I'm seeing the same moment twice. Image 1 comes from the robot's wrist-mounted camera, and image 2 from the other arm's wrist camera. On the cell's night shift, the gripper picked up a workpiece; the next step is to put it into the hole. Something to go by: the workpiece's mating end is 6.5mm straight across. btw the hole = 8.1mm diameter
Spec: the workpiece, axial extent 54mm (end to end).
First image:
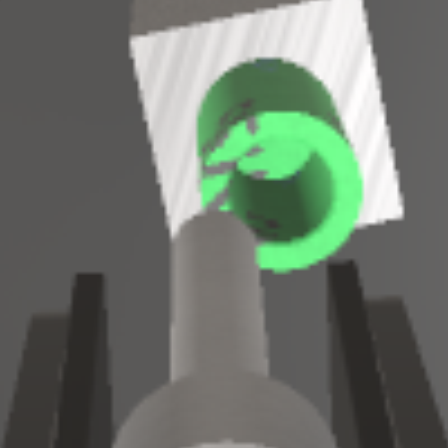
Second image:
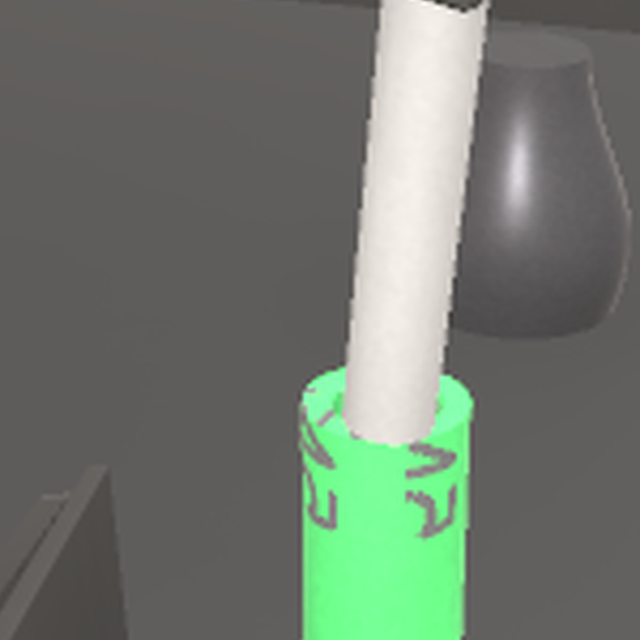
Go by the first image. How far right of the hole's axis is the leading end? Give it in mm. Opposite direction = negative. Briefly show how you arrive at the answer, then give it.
Leading end at [214, 251], hole at [281, 191]
Gap along the axis ≈ 2.1 mm
Pushed straight in, it lands at [214, 245]
Its miss has a component of 67.6 px left
Scale that way ≈ 12.96 px/mm
Offset = 67.6 / 12.96 = 5.2 mm
Answer: -5.2
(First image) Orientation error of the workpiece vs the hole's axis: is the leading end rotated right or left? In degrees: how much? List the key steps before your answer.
Leading end at [214, 251]
30 mm back along its center line: [221, 398]
If it were straight, that would be at [222, 352]
The difference has a component of 1.5 px left
At about 15.4 px/mm, that's 1.5 / 15.4 = 0.1 mm
Its back end leans asin(0.1 / 30) = 0° that way
Answer: 0°
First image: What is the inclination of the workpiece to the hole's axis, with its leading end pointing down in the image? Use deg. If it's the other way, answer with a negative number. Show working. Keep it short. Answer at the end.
Leading end at [214, 251]
30 mm back along its center line: [221, 398]
If it were straight, that would be at [222, 352]
The difference has a component of 46.4 px down in the image
At about 14.89 px/mm, that's 46.4 / 14.89 = 3.1 mm
Its back end leans asin(3.1 / 30) = 6° that way, so its leading end points up in the image
Answer: -6
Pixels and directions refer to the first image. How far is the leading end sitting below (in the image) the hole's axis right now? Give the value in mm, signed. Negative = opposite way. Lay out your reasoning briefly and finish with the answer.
Leading end at [214, 251], hole at [281, 191]
Gap along the axis ≈ 2.1 mm
Pushed straight in, it lands at [214, 245]
Its miss has a component of 53.9 px down in the image
Scale that way ≈ 12.69 px/mm
Offset = 53.9 / 12.69 = 4.2 mm
Answer: 4.2
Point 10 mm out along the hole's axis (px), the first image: [287, 218]
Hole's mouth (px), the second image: [386, 401]
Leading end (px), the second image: [388, 419]
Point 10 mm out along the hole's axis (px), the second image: [388, 277]
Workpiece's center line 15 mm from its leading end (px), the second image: [409, 227]
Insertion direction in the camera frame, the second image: [-0.05, 0.89, 0.45]
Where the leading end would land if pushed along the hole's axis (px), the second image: [387, 445]
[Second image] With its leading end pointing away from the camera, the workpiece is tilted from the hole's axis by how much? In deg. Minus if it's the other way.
4
